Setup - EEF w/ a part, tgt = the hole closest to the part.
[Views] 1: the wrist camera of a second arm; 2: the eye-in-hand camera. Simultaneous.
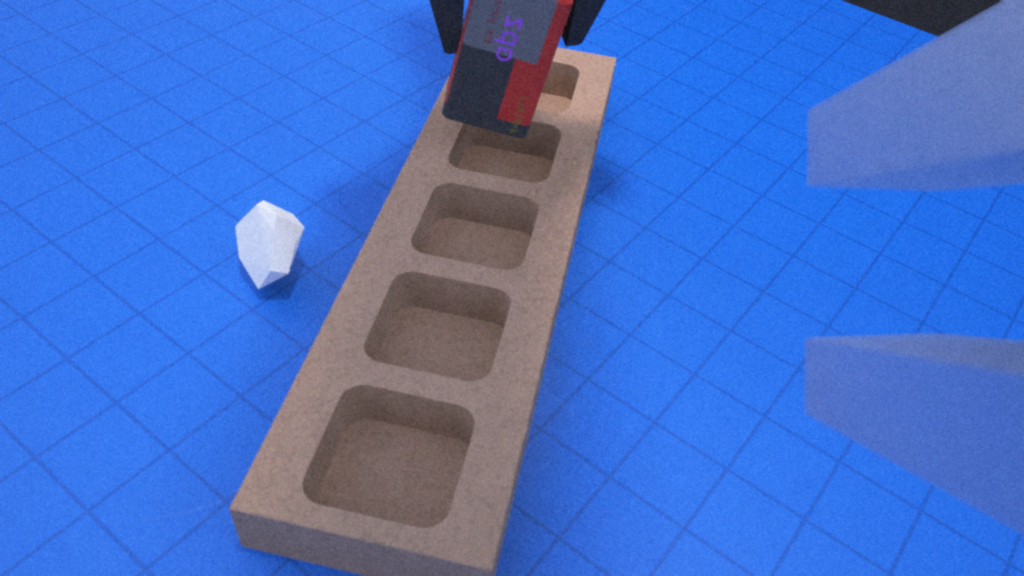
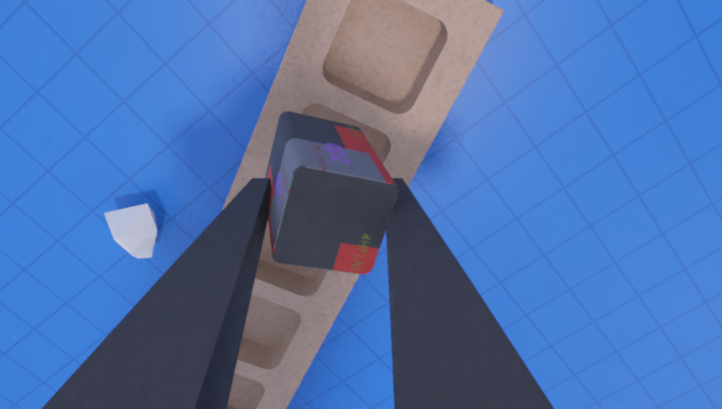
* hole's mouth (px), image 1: (506, 145)
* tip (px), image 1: (487, 105)
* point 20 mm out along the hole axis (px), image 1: (510, 95)
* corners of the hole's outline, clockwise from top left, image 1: (469, 109), (563, 126), (546, 185), (444, 165)
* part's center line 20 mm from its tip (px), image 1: (502, 53)
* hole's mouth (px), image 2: (333, 160)
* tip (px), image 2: (312, 158)
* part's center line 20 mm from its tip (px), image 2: (320, 181)
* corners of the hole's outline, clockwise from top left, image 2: (307, 98), (396, 138), (355, 216), (271, 181)
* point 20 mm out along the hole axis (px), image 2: (330, 181)
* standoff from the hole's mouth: 12.9 mm
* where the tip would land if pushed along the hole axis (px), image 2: (315, 146)
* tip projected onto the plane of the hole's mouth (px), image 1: (485, 137)
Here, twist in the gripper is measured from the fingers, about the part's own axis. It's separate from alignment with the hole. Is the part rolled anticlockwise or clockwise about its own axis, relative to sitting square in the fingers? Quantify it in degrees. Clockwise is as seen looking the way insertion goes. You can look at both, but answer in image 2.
17 degrees clockwise
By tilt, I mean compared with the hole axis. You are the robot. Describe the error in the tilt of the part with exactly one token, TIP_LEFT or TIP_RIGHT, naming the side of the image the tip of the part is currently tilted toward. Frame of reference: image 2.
TIP_LEFT
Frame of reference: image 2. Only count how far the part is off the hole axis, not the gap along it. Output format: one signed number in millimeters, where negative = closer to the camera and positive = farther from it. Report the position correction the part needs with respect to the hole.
4.2
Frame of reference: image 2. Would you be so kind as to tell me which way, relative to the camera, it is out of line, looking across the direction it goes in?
Toward the camera
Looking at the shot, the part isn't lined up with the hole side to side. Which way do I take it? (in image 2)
Right
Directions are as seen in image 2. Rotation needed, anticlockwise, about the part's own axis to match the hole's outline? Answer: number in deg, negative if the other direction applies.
-9
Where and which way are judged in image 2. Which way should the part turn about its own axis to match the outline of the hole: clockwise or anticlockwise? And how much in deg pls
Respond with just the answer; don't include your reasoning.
9 degrees clockwise
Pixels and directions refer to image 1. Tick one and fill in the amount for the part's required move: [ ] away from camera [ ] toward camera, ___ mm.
Toward camera, 3.7 mm
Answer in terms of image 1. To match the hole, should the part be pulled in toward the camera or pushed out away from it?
Pulled in
